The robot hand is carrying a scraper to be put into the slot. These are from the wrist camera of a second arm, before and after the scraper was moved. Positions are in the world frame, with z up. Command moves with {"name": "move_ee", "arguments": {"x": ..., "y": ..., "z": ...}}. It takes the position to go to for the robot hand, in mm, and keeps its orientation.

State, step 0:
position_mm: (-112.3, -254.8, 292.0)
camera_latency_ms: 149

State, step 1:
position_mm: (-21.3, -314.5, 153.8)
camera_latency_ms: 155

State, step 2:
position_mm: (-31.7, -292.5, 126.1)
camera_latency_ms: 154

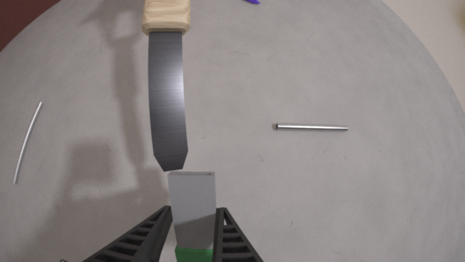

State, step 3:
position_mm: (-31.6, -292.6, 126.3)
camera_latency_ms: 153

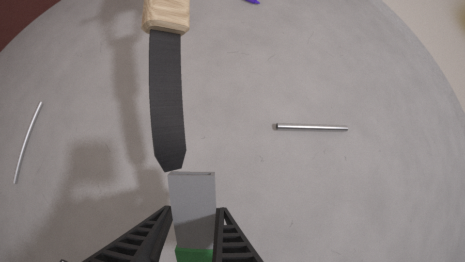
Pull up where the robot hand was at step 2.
(-31.7, -292.5, 126.1)

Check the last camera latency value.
153 ms
